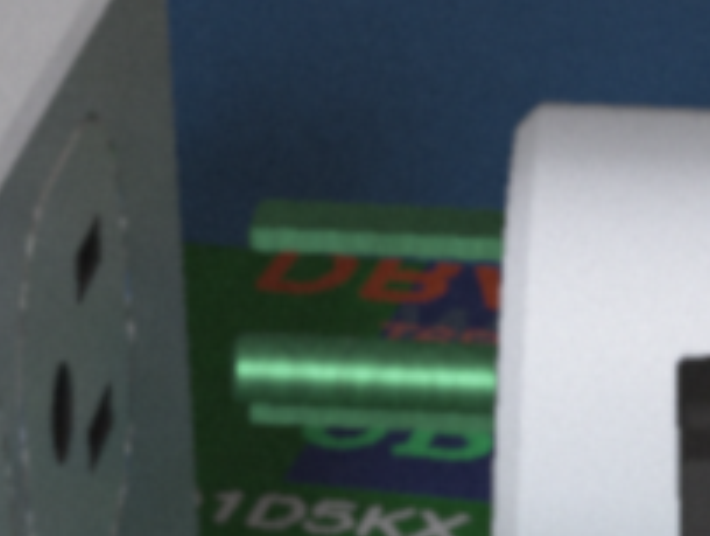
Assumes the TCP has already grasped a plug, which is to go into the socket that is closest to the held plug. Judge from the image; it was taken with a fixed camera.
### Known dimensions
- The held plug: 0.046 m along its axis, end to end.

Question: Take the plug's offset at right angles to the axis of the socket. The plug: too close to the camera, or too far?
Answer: Too far

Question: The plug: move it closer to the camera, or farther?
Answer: Closer

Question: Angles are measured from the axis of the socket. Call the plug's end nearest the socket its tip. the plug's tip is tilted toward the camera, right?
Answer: yes

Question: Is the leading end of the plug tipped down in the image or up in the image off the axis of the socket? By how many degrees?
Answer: up, 1.3 deg
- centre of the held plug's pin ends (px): [244, 336]
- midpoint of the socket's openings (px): [80, 375]
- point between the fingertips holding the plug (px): [670, 344]
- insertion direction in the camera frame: [-1.00, -0.02, 0.09]
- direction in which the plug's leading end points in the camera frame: [-1.00, -0.05, 0.04]
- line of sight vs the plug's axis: 83.8 deg
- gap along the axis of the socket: 10.5 mm
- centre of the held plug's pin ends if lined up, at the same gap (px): [234, 378]
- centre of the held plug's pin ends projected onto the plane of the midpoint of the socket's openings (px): [91, 333]
